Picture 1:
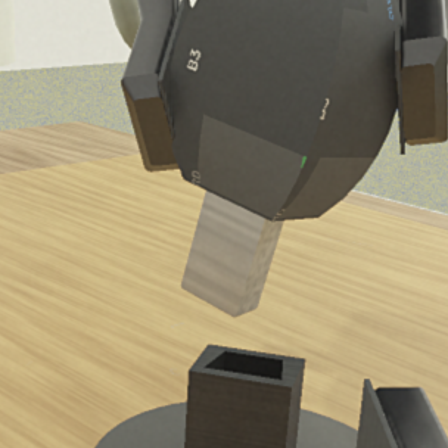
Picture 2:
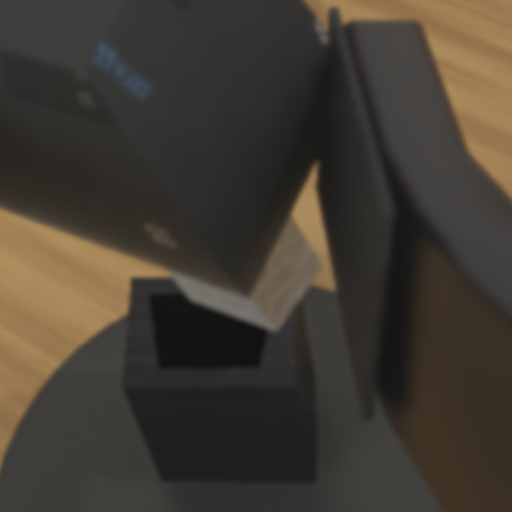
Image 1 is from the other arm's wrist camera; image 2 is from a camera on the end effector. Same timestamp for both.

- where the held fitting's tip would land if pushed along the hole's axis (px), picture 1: (217, 358)
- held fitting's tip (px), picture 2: (251, 283)
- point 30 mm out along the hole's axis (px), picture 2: (156, 146)
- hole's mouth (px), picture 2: (210, 330)
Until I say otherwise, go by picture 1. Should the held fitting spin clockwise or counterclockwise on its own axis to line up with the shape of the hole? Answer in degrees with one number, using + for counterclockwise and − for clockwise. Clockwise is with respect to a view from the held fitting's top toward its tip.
+26
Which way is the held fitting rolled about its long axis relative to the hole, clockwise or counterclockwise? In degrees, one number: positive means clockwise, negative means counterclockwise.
+26
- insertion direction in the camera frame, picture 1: [-0.03, 0.90, 0.44]
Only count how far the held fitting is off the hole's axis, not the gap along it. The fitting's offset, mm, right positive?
-5 mm
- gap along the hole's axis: 9 mm
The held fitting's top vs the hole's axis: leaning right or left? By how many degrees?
right, 12°
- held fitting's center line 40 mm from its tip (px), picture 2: (60, 22)
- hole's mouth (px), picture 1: (248, 364)
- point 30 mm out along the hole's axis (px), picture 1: (264, 160)
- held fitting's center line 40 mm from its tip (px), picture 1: (304, 14)
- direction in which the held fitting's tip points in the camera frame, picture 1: [-0.24, 0.87, 0.44]
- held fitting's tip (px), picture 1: (221, 300)
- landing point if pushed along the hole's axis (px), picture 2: (263, 332)
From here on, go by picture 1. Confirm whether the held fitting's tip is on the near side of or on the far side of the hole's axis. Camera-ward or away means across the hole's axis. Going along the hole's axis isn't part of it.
far side
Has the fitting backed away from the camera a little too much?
Yes
